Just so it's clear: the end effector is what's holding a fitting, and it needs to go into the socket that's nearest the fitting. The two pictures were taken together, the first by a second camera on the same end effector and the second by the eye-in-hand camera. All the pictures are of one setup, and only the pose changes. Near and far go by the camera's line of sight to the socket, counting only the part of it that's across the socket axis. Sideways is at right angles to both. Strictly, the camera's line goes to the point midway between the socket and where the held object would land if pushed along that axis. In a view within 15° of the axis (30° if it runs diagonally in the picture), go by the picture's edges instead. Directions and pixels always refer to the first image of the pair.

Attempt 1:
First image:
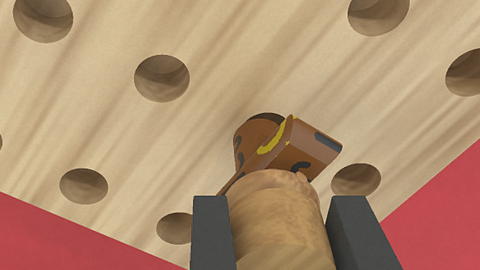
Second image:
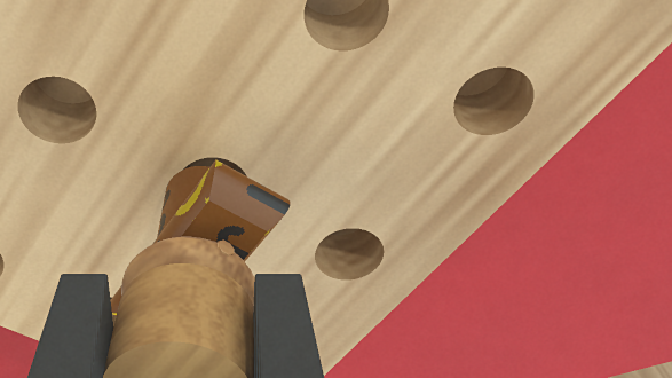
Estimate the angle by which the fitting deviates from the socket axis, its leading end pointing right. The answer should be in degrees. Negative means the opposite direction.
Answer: 2

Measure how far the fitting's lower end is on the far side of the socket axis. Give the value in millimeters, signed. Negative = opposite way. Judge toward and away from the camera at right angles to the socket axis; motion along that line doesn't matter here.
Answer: -1

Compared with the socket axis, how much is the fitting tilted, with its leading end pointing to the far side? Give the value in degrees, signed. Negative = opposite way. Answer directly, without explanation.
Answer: 3

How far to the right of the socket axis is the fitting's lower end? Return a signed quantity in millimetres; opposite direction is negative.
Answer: -2

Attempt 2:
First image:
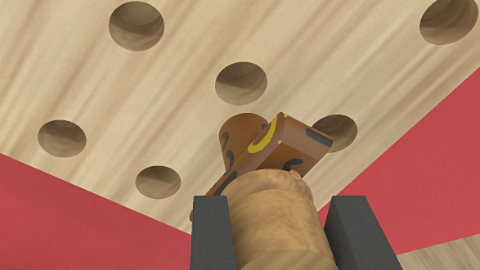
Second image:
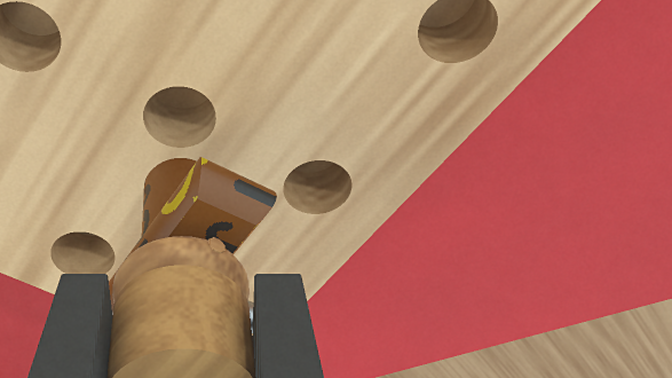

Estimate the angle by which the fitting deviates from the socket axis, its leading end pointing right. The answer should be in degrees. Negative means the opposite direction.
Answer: -2

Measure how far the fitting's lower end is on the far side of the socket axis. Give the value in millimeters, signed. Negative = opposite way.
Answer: 9

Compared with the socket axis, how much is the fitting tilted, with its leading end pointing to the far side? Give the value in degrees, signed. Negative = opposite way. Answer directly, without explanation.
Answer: -1

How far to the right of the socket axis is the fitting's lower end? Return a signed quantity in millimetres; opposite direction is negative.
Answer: -2

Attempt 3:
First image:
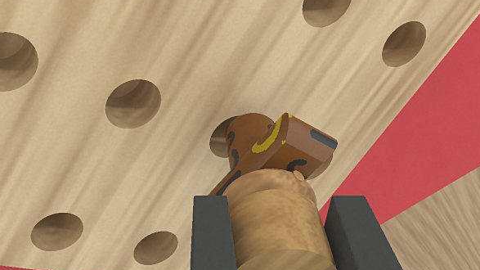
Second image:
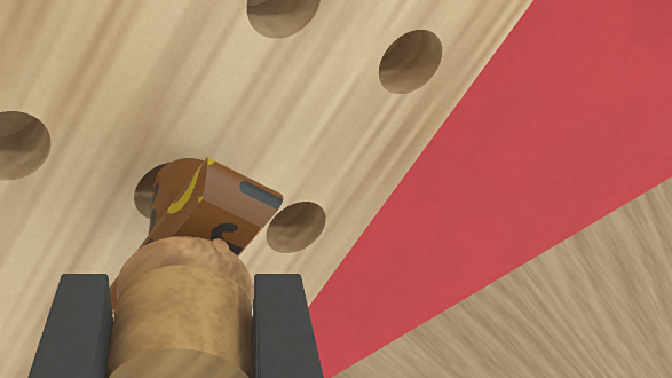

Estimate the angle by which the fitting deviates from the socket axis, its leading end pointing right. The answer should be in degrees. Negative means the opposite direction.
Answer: 17

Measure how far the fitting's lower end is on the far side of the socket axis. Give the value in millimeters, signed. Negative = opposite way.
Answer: -1

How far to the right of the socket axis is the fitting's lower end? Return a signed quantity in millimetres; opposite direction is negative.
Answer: 5

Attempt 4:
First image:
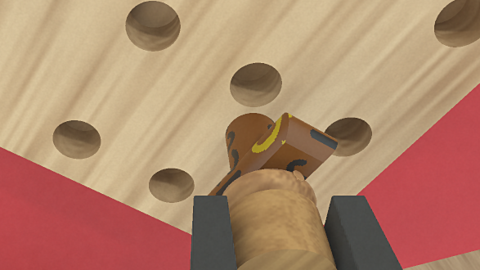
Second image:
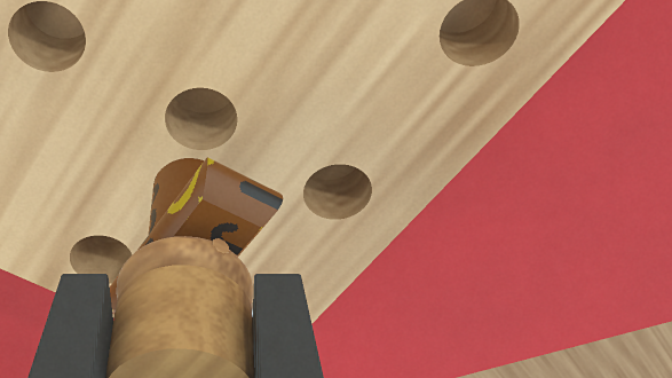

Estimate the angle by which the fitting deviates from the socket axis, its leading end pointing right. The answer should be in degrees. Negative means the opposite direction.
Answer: 0

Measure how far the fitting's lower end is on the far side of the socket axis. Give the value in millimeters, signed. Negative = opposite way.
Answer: 8

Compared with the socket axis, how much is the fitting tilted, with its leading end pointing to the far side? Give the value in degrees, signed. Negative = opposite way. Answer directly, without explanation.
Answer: -2

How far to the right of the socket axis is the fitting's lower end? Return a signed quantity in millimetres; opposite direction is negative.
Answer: -5

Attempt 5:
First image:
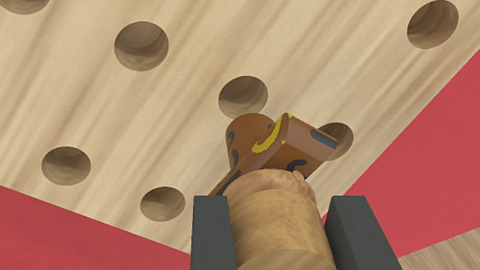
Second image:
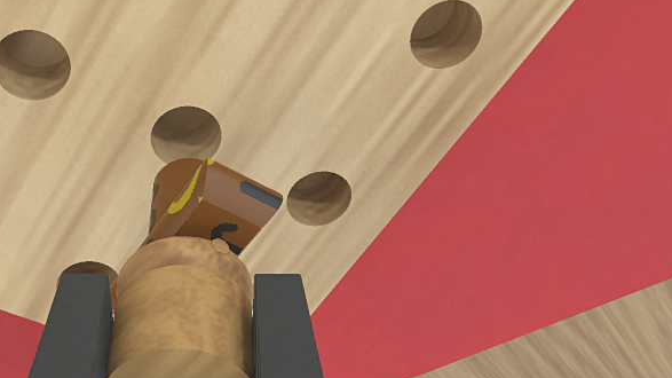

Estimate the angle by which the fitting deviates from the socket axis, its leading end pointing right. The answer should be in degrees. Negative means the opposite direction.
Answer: 8

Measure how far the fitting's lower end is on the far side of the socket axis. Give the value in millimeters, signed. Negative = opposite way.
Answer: 4

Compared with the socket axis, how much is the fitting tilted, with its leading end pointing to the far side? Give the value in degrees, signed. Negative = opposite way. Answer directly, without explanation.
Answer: -1

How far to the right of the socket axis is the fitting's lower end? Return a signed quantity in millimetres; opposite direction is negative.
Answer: -2
